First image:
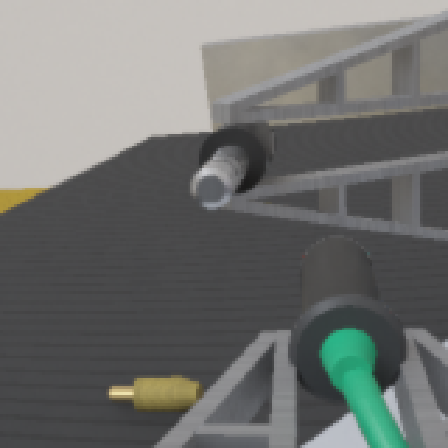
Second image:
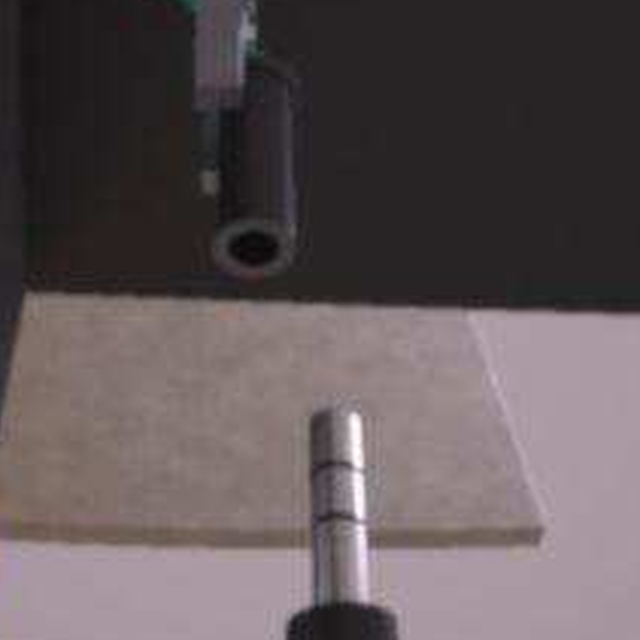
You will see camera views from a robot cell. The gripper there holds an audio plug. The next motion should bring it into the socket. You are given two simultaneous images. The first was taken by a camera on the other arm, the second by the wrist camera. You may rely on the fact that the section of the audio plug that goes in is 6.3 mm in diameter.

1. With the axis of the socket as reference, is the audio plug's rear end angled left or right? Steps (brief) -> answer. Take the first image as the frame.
Leading end at (210, 189)
50 mm back along its center line: (242, 147)
If it were straight, that would be at (232, 142)
The difference has a component of 10.3 px right
At about 4.94 px/mm, that's 10.3 / 4.94 = 2.1 mm
Its rear end leans asin(2.1 / 50) = 2° that way, so its leading end points left
So: right

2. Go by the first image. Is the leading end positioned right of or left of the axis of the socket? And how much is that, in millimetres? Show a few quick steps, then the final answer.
Leading end at (210, 189), socket at (336, 271)
Gap along the axis ≈ 12.7 mm
Pushed straight in, it lands at (202, 206)
Its miss has a component of 133.6 px left
Scale that way ≈ 7.19 px/mm
Offset = 133.6 / 7.19 = 18.6 mm
So: left, 18.6 mm

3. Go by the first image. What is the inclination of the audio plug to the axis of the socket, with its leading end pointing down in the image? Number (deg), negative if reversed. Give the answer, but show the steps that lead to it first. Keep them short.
Leading end at (210, 189)
50 mm back along its center line: (242, 147)
If it were straight, that would be at (232, 142)
The difference has a component of 4.8 px down in the image
At about 4.88 px/mm, that's 4.8 / 4.88 = 1.0 mm
Its rear end leans asin(1.0 / 50) = 1° that way, so its leading end points up in the image
So: -1

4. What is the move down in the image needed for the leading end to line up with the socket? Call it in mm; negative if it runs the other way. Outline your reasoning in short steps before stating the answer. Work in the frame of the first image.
Leading end at (210, 189), socket at (336, 271)
Gap along the axis ≈ 12.7 mm
Pushed straight in, it lands at (202, 206)
Its miss has a component of 64.3 px up in the image
Scale that way ≈ 6.91 px/mm
Offset = 64.3 / 6.91 = 9.3 mm
So: 9.3
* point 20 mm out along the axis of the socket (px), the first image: (331, 237)
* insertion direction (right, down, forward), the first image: [0.00, -0.01, -1.00]
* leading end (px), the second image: (333, 417)
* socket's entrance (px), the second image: (254, 248)
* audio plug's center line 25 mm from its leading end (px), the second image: (340, 588)
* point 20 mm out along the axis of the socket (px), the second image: (254, 377)
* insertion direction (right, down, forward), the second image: [-0.04, -0.72, 0.69]
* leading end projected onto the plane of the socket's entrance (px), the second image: (328, 341)

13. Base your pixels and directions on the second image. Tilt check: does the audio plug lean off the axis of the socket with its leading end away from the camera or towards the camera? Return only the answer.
away
